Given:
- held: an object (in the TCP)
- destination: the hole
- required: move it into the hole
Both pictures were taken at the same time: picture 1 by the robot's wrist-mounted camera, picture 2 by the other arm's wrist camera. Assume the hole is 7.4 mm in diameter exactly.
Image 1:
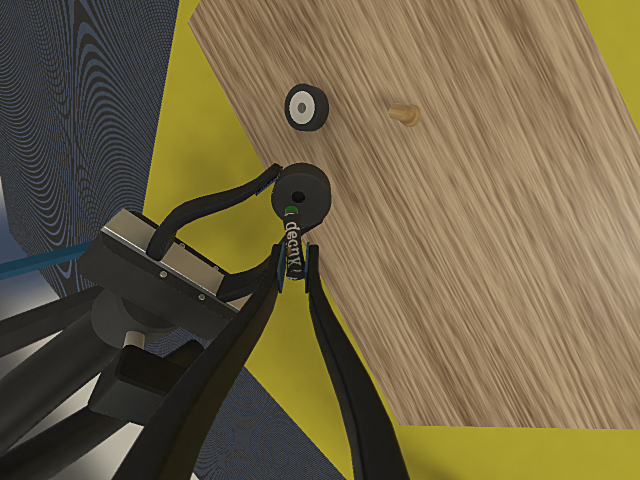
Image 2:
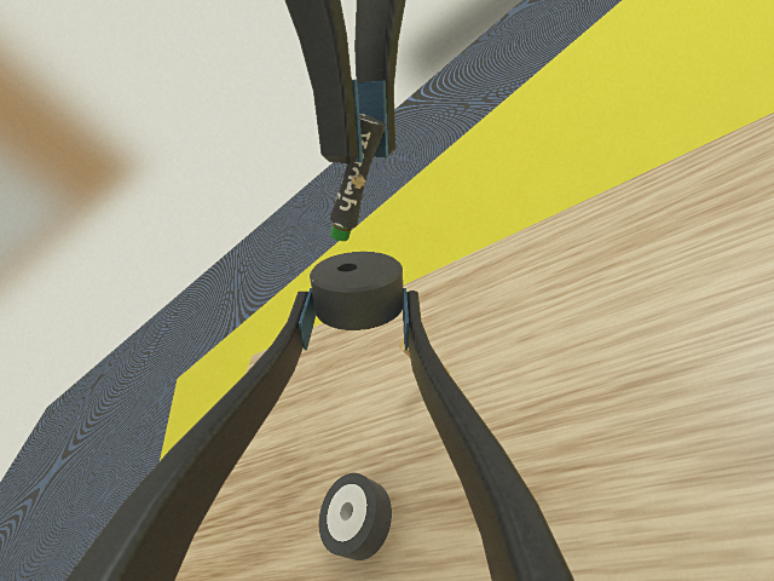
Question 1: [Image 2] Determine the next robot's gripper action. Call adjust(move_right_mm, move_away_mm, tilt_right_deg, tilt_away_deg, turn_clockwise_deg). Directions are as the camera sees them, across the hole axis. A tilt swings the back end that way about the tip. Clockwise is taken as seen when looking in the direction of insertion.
adjust(1.6, 2.3, -19, 10, 0)

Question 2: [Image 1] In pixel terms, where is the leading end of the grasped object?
(291, 209)

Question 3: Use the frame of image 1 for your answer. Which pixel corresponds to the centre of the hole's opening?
(298, 197)

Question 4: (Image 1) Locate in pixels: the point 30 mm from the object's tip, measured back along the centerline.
(295, 259)

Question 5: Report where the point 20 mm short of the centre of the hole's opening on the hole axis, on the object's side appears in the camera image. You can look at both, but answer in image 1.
(295, 215)

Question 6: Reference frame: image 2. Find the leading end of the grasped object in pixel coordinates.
(339, 236)

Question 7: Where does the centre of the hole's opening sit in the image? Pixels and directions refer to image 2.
(347, 267)

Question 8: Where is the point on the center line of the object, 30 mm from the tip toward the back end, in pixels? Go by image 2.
(362, 149)

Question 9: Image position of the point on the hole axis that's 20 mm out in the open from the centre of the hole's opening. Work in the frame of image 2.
(341, 213)

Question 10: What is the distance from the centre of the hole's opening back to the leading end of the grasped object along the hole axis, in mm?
13 mm

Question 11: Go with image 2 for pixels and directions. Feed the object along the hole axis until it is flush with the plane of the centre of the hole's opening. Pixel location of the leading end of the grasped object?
(343, 270)

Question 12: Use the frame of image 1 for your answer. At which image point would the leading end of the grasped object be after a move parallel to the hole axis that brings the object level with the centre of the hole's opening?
(293, 198)

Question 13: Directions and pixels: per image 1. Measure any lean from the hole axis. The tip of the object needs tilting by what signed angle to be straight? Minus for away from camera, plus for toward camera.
-17.8°

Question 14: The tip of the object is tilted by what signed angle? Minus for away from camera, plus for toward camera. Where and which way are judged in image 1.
+17.8°
